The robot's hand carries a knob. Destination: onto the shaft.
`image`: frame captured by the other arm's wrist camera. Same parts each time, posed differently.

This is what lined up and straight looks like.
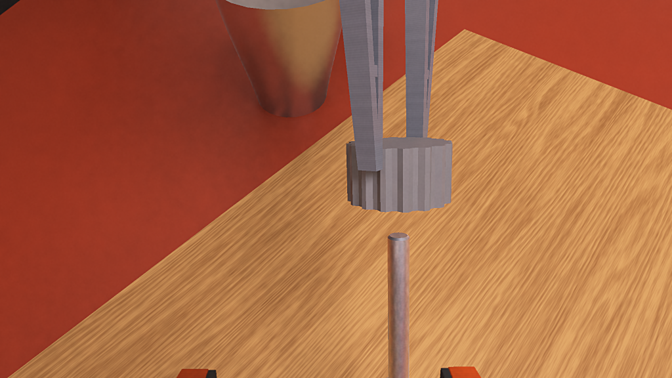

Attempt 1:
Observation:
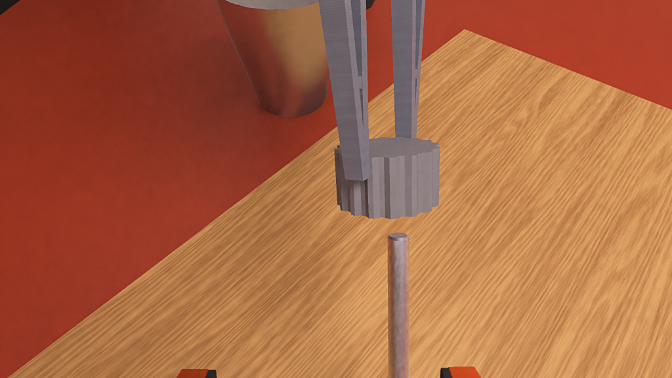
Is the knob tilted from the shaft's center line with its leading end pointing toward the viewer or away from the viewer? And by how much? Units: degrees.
Away, 4 deg
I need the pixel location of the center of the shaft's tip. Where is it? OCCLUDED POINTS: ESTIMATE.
(398, 235)

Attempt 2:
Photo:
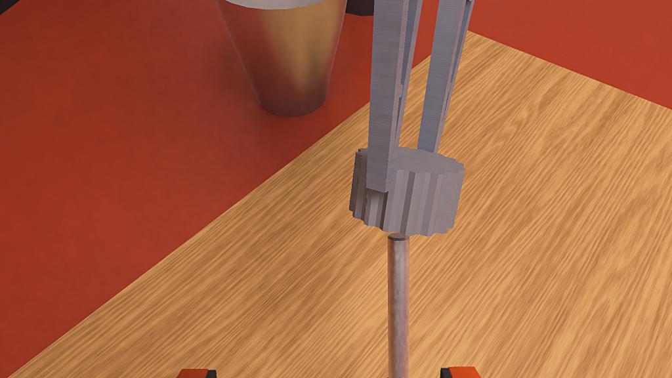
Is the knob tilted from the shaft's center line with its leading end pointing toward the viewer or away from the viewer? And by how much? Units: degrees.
Away, 5 deg
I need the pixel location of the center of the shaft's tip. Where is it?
(398, 235)

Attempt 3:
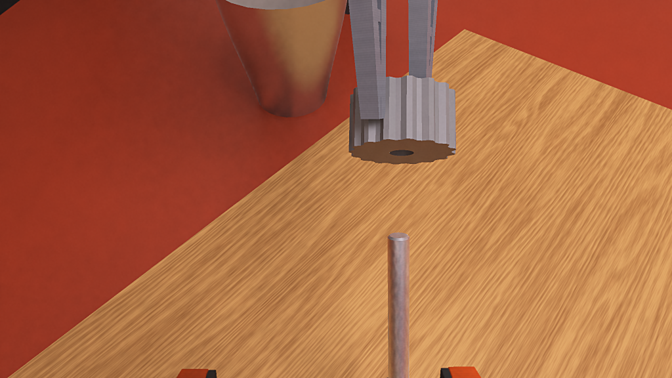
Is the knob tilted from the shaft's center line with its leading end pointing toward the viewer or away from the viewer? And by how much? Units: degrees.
Toward, 22 deg
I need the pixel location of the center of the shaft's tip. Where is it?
(398, 235)

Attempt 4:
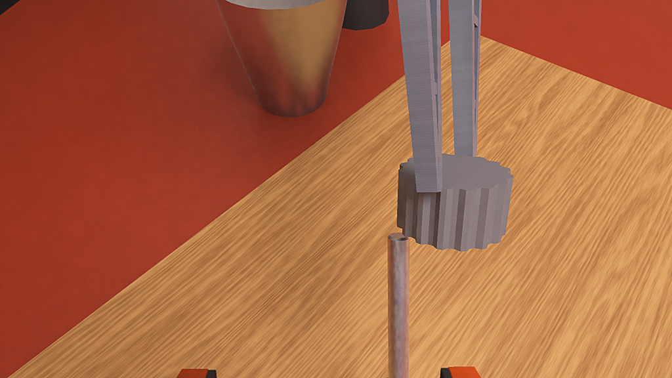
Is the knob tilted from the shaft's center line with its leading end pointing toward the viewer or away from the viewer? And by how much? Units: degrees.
Away, 9 deg
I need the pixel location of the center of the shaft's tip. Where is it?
(398, 235)

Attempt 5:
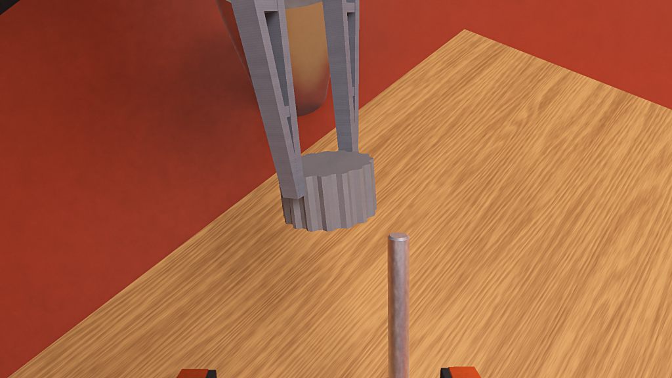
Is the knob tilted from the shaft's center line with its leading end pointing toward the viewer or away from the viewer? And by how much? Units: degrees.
Away, 6 deg
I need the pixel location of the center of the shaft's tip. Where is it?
(398, 235)

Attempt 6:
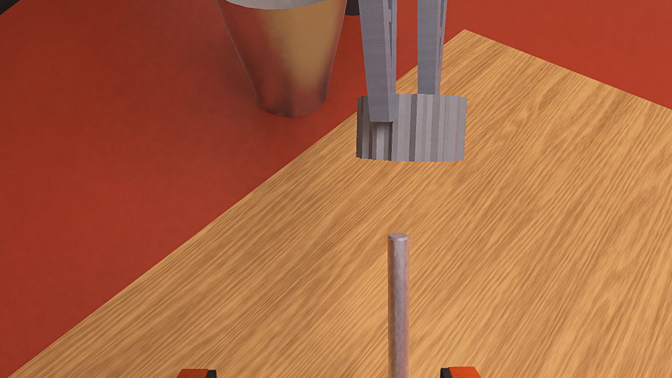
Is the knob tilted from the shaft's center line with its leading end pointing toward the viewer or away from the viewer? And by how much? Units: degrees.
Toward, 5 deg
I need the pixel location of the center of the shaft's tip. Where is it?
(398, 235)

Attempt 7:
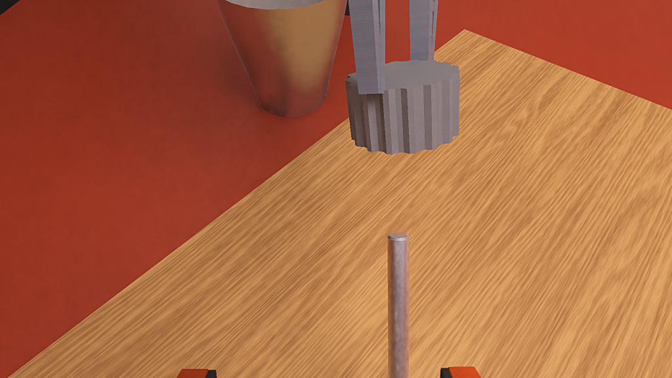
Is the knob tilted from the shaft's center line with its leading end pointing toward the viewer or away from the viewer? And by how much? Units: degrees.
Away, 16 deg
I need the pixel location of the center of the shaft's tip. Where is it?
(398, 235)
